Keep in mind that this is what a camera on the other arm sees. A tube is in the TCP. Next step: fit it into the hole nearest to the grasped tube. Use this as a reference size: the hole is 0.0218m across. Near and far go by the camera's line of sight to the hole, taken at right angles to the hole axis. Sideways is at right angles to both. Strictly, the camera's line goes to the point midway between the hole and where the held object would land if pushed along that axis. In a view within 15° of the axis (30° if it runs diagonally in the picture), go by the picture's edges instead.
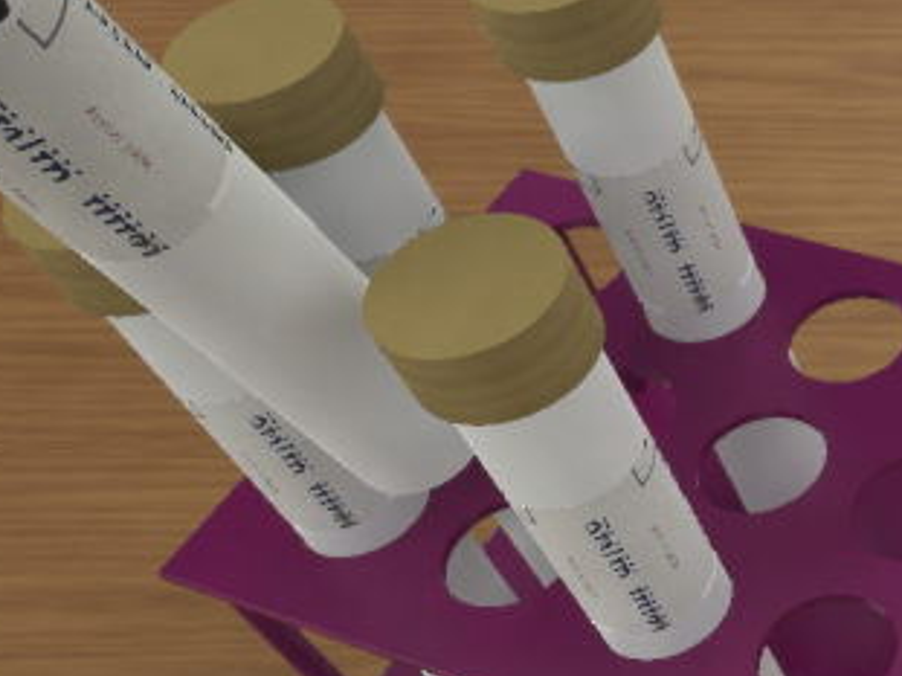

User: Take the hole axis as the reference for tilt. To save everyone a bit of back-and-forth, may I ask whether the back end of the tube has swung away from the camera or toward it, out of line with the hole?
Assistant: Toward
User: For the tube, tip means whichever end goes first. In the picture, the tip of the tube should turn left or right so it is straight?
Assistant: left
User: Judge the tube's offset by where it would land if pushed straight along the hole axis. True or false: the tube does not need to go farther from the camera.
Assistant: True
